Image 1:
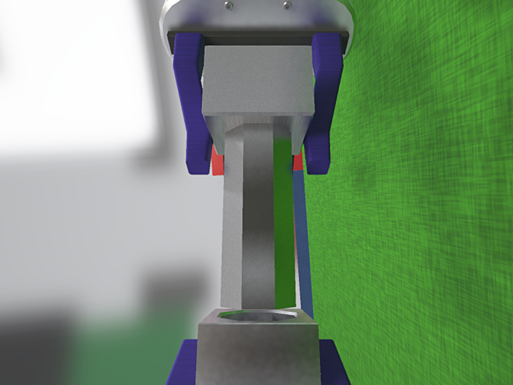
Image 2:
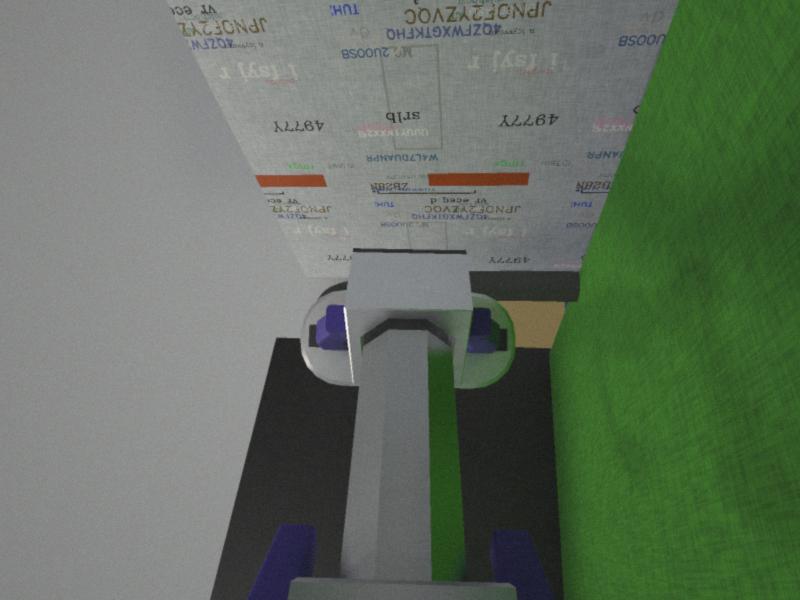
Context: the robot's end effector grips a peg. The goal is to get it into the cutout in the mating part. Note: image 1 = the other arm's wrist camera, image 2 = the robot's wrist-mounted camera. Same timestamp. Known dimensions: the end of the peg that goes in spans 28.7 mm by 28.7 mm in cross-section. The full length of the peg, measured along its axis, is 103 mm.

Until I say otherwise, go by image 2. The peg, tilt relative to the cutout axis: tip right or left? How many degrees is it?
0°
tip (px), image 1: [258, 305]
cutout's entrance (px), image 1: [258, 314]
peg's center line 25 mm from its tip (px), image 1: [258, 241]
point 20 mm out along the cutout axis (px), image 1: [258, 262]
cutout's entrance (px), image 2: [407, 350]
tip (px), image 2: [407, 358]
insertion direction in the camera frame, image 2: [0.02, -0.71, 0.71]
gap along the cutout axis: 3.5 mm
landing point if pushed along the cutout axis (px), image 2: [407, 350]
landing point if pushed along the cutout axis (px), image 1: [258, 314]
